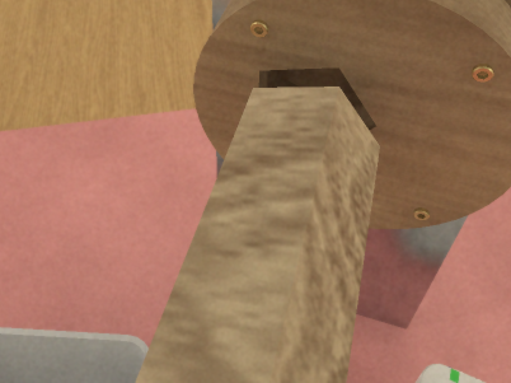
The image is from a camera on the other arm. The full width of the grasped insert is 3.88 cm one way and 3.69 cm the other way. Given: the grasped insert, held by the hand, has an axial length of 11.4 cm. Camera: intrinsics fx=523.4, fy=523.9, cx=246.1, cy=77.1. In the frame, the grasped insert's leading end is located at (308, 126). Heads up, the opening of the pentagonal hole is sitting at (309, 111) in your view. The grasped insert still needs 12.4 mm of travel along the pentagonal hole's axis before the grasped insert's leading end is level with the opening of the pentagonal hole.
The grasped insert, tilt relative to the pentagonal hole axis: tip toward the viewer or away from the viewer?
Toward

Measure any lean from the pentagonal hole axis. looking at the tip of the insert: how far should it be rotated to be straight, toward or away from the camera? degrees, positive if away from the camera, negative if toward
+2°

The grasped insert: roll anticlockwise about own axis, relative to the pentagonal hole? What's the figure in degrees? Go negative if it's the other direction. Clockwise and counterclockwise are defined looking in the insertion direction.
0

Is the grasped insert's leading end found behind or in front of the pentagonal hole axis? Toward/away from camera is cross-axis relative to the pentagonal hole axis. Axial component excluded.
In front

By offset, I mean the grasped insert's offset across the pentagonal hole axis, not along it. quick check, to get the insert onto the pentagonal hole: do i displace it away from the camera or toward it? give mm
away from the camera, 6 mm

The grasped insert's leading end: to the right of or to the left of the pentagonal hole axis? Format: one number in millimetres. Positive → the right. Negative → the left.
+1

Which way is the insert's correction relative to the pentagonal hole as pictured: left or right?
Left
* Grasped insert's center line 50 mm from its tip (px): (262, 293)
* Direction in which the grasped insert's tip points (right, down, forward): [0.28, -0.67, 0.68]
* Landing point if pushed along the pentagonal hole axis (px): (317, 97)
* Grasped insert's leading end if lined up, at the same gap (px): (301, 139)
